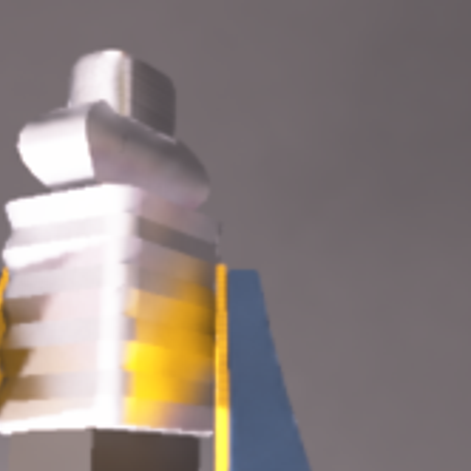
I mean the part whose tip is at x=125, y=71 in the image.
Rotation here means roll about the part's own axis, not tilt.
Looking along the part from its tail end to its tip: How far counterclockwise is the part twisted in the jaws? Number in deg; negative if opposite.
31.0
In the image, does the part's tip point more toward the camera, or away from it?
away
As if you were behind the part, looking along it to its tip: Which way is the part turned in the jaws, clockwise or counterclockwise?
counterclockwise
